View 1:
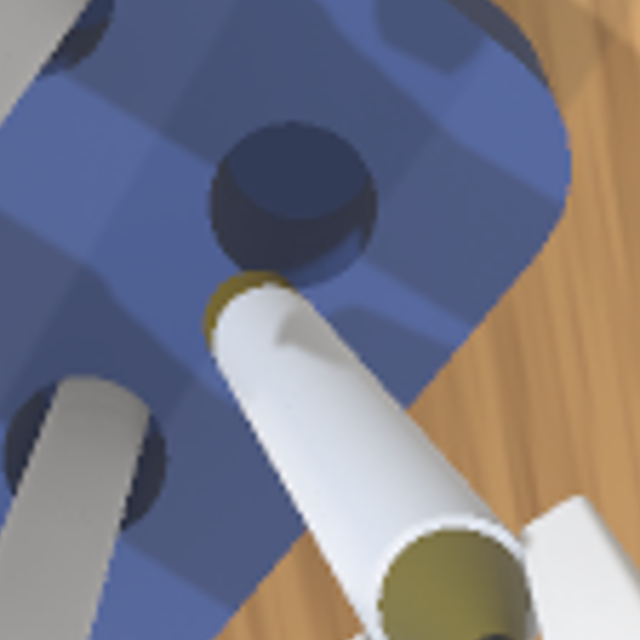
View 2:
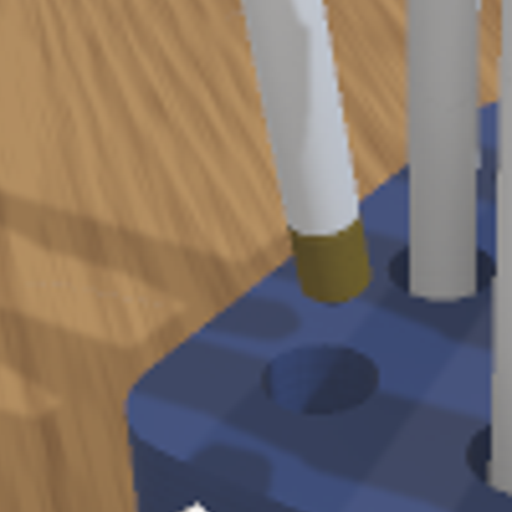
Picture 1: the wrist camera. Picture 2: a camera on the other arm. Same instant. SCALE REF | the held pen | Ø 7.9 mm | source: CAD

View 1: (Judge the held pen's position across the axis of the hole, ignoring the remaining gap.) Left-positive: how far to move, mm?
-3 mm

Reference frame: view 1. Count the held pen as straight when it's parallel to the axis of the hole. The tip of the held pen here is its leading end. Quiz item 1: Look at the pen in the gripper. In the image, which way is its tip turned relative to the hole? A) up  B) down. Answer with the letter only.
B

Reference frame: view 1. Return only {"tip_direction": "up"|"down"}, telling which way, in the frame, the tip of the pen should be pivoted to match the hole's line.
{"tip_direction": "up"}

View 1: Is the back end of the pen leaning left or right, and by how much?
Right, 8°

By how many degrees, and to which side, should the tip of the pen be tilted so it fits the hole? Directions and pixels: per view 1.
8° to the right

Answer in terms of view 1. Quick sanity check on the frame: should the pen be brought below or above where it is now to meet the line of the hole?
Above

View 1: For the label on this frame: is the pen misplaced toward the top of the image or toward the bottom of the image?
Bottom
